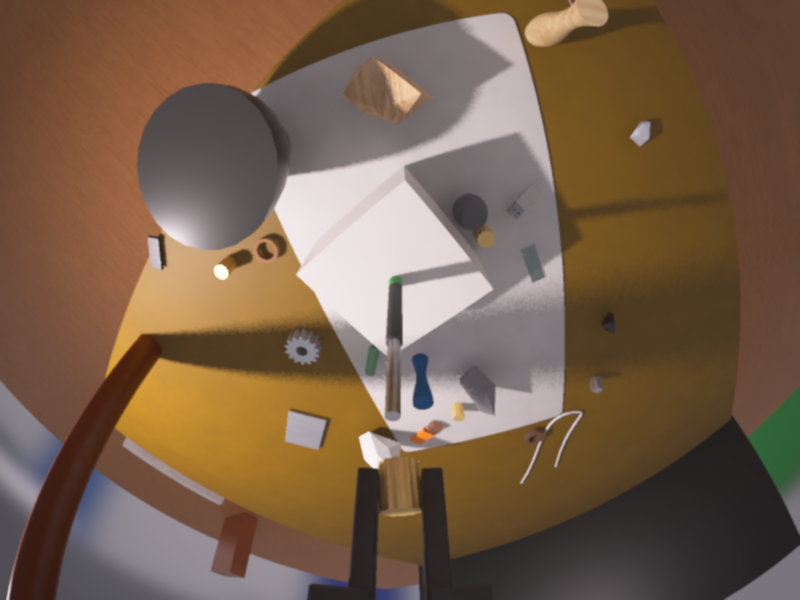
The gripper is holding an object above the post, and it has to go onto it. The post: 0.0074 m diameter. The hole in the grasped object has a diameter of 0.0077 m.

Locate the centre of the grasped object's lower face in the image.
x=397, y=463

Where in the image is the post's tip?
x=392, y=416

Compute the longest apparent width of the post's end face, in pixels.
17

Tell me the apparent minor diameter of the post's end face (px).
10

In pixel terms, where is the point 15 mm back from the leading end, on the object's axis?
x=400, y=498

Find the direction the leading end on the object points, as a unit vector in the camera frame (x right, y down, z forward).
[-0.07, -0.66, 0.75]

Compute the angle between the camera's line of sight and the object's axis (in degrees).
70

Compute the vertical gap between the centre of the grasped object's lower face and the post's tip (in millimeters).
24.6

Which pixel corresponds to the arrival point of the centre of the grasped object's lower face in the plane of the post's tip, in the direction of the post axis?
x=398, y=416

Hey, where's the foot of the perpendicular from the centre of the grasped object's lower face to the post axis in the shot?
x=391, y=463

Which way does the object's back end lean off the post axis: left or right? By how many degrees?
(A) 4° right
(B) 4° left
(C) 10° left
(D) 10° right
A

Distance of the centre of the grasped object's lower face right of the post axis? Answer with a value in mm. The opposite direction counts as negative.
2.4

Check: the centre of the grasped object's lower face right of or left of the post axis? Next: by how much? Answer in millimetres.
2.4 mm right

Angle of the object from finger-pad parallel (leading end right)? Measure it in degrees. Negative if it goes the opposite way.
-4

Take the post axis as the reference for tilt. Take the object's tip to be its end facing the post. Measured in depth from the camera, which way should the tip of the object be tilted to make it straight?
Away from the camera

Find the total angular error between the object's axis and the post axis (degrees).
10
